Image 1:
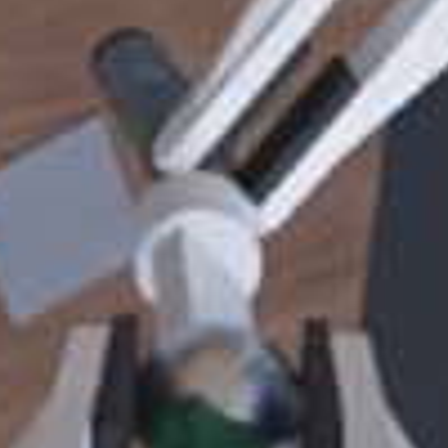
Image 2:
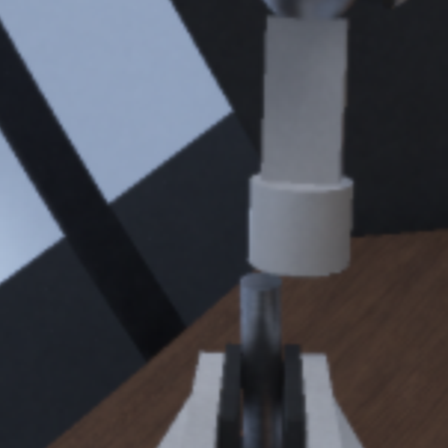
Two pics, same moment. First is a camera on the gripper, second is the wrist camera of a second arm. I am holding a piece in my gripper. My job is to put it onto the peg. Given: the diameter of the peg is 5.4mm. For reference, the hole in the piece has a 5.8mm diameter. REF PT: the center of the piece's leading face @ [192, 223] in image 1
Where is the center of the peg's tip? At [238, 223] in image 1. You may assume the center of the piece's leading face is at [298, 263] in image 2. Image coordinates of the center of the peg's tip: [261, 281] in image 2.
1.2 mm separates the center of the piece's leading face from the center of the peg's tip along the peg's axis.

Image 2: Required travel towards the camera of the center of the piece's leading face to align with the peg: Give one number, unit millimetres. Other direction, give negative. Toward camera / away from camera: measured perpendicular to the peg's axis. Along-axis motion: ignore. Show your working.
Image 2: leading end at [298, 263], peg at [261, 281]
Image 1: leading end at [192, 223], peg at [238, 223]
Let g be the gap along the axis, d the offset away from image 2's camera, and s the offset to the right in image 2
s ≈ 4.9 mm
In image 2 it looks 2.3 mm out along the axis: 0.89 g + 0.45 d - 0.01 s = 2.3
In image 1 it looks -4.2 mm across the axis (right is positive): -0.95 d - 0.32 s = -4.2
Solving: g = 1.2 mm, d = 2.8 mm
Final answer: 2.8
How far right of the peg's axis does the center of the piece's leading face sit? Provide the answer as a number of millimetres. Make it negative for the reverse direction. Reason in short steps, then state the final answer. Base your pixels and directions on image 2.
Leading end at [298, 263], peg at [261, 281]
Gap along the axis ≈ 1.2 mm
Pushed straight on, it lands at [298, 271]
Its miss has a component of 37.4 px right
Scale that way ≈ 7.69 px/mm
Offset = 37.4 / 7.69 = 4.9 mm
Final answer: 4.9
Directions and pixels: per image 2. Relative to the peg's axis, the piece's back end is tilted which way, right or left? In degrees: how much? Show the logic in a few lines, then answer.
Leading end at [298, 263]
30 mm back along its center line: [307, 36]
If it were straight, that would be at [299, 41]
The difference has a component of 9.1 px right
At about 7.99 px/mm, that's 9.1 / 7.99 = 1.1 mm
Its back end leans asin(1.1 / 30) = 2° that way, so its leading end points left
Final answer: Right, 2 degrees
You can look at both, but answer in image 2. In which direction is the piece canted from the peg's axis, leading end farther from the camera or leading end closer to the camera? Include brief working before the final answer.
If it were straight, the piece would be seen about 64° from end-on
It's seen about 74° from end-on
Its back end leans 74 - 64 = 10° farther from the camera, so its leading end points closer to the camera
Final answer: Closer
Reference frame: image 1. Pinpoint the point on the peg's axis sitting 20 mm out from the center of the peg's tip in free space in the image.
[280, 283]
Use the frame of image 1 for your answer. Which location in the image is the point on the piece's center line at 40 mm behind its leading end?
[216, 407]
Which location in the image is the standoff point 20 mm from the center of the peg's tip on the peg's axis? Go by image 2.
[259, 136]
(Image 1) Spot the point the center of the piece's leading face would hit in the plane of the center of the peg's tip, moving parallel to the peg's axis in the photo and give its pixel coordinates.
[190, 220]
